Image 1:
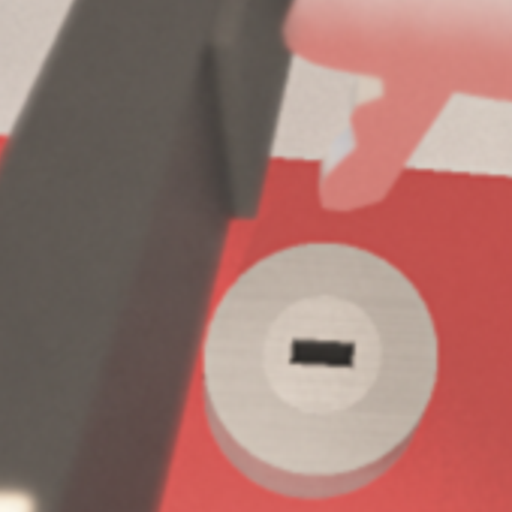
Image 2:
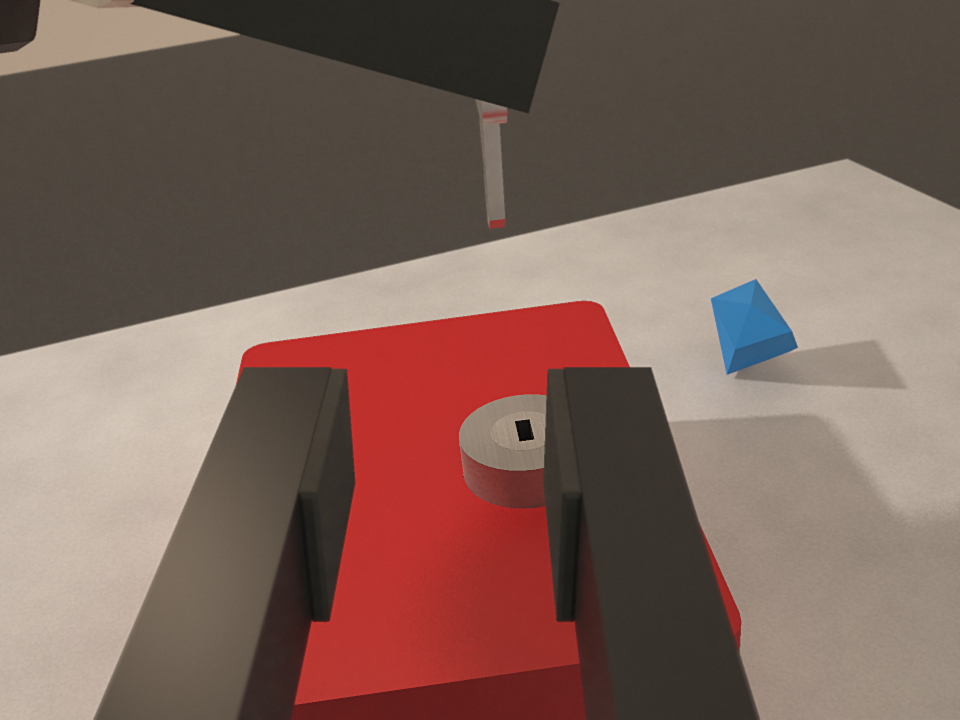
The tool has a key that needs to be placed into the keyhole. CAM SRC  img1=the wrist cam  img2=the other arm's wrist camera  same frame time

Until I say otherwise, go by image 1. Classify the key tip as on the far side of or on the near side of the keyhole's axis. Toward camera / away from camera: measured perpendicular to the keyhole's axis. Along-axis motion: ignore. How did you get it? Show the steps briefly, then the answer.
Image 1: tip at (334, 195), keyhole at (322, 353)
Image 2: tip at (496, 224), keyhole at (524, 430)
Let g be the gap along the axis, d the offset away from image 1's camera, and s the offset to the right in image 1
s ≈ -1.8 mm
In image 1 it looks 12.3 mm out along the axis: 0.34 g + 0.94 d + 0.02 s = 12.3
In image 2 it looks 34.3 mm out along the axis: 0.82 g - 0.02 d - 0.57 s = 34.3
Solving: g = 40.5 mm, d = -1.5 mm
=> near side

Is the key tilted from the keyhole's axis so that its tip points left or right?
left

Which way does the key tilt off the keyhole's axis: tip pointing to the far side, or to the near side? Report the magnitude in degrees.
2° to the near side
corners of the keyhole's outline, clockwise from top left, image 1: (291, 338), (355, 342), (353, 368), (289, 364)
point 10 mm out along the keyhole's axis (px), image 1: (330, 317)
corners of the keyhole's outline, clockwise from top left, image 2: (514, 421), (529, 419), (534, 439), (519, 441)
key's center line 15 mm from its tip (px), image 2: (490, 143)
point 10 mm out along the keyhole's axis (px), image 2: (520, 384)
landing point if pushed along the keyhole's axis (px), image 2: (515, 425)
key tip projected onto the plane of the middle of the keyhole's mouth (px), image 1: (303, 365)
